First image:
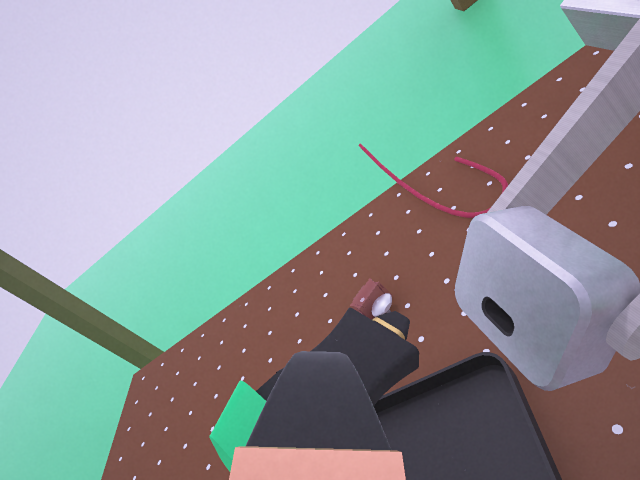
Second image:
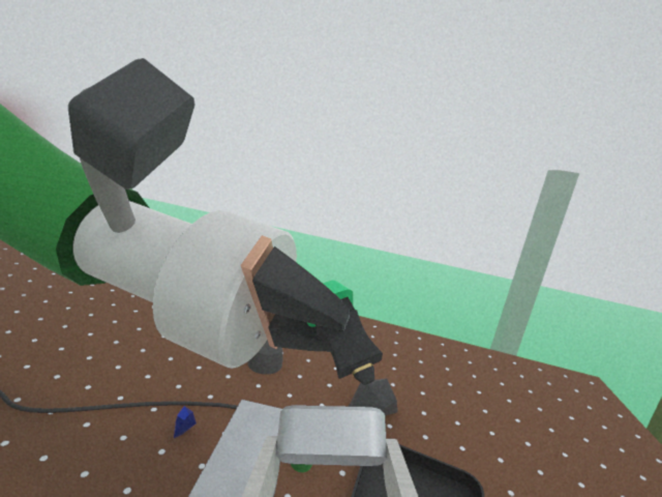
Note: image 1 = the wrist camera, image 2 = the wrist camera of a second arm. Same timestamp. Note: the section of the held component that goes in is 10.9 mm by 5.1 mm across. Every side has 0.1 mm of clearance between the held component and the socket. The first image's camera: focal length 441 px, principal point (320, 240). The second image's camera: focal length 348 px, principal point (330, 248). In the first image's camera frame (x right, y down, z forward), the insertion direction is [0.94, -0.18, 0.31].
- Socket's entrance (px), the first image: (497, 316)
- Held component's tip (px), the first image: (401, 317)
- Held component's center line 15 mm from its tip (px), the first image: (369, 349)
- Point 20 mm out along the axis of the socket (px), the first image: (432, 334)
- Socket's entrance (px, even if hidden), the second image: (334, 418)
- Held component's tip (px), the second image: (369, 382)
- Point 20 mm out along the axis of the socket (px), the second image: (335, 371)
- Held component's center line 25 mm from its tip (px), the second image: (347, 340)
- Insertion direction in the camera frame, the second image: [-0.02, 0.80, -0.60]
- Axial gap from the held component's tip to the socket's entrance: 18.1 mm
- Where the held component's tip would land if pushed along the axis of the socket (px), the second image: (371, 423)
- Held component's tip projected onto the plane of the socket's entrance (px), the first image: (453, 303)

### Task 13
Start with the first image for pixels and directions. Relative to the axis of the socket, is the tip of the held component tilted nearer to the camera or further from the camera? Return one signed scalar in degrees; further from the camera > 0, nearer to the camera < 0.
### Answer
10

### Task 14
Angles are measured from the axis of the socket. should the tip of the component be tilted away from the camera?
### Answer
no

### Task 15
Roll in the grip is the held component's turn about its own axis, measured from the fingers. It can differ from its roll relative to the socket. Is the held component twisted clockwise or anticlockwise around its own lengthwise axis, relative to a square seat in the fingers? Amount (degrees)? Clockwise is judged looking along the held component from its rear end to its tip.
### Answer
Anticlockwise, 2 degrees

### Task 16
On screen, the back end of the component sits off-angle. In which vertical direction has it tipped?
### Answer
Down

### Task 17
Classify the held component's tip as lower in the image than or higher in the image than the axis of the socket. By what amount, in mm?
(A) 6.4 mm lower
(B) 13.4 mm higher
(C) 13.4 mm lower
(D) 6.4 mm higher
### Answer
D

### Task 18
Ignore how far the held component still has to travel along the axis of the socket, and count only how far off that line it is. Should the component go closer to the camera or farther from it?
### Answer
Closer

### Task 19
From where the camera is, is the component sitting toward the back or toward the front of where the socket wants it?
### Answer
back
